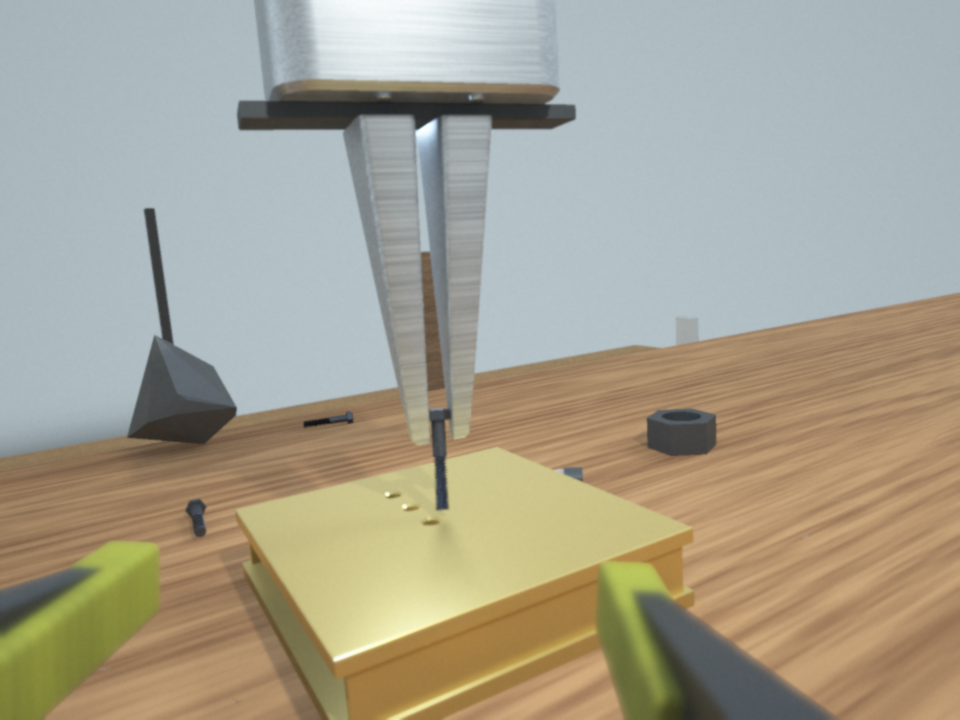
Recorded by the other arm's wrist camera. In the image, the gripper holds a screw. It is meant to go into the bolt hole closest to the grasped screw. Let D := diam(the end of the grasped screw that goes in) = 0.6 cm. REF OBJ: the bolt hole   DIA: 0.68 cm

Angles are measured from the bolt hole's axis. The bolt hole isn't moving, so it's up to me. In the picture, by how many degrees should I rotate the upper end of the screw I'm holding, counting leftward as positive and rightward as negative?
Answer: 2°
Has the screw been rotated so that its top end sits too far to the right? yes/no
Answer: yes
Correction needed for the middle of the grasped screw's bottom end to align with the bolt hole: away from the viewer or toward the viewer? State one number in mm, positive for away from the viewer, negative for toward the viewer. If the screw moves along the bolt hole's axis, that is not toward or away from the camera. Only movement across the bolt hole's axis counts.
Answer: -2.3
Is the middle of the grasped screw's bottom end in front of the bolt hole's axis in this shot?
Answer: No
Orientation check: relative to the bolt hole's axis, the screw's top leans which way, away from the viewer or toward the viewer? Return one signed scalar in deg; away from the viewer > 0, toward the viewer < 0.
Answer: 17
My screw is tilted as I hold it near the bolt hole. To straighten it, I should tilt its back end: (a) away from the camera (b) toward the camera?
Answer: b
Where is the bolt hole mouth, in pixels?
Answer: (430, 521)
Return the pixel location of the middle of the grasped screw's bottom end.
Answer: (442, 509)
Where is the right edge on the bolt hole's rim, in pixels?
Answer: (439, 520)
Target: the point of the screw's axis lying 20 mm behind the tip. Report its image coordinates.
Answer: (439, 459)
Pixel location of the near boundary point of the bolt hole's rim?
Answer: (430, 524)
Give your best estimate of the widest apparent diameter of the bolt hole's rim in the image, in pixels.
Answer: 17
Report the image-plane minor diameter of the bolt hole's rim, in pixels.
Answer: 7
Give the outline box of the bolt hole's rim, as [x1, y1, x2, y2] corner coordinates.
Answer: [422, 517, 439, 524]
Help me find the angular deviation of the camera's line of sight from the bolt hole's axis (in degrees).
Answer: 68
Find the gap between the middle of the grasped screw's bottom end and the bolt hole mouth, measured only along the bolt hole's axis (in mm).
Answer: 3.5
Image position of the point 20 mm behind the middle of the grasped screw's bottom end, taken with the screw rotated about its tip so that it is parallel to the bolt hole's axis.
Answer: (438, 461)
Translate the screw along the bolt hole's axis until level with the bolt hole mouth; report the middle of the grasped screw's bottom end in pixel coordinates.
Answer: (443, 517)
